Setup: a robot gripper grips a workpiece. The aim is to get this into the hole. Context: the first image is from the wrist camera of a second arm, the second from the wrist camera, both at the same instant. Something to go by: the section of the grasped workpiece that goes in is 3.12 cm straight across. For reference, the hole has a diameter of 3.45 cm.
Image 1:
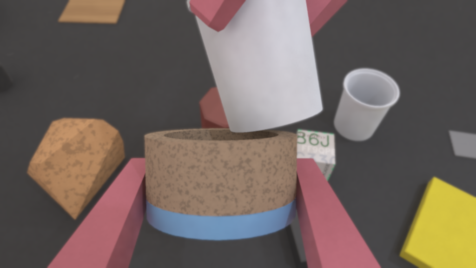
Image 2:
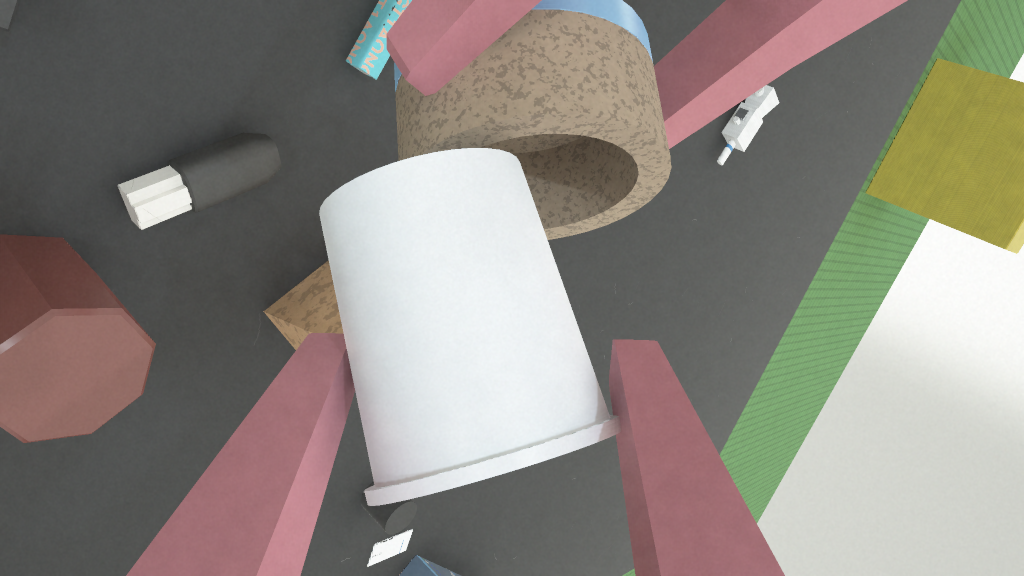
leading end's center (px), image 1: (275, 118)
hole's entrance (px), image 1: (221, 134)
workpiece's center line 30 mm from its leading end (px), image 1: (254, 28)
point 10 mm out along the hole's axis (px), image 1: (221, 100)
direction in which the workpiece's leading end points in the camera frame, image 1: [0.24, 0.96, 0.17]
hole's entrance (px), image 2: (535, 188)
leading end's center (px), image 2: (422, 192)
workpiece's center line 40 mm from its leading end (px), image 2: (493, 450)
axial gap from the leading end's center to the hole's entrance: 4 mm
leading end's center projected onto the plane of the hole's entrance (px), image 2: (420, 168)
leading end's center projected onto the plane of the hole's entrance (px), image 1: (275, 131)

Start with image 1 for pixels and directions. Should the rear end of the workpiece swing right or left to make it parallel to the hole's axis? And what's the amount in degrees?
right, 14°

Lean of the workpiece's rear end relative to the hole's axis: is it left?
yes

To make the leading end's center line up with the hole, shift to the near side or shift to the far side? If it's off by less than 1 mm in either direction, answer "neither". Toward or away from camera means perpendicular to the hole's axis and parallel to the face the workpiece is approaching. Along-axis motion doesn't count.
near side

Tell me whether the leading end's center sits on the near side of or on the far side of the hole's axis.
far side

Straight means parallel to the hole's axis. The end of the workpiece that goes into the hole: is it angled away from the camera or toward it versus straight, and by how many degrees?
Away from the camera, 5°

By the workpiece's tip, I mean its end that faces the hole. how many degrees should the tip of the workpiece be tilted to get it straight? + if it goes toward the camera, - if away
+5°

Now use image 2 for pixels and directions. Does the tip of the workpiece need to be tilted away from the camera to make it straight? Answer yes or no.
yes

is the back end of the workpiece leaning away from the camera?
yes
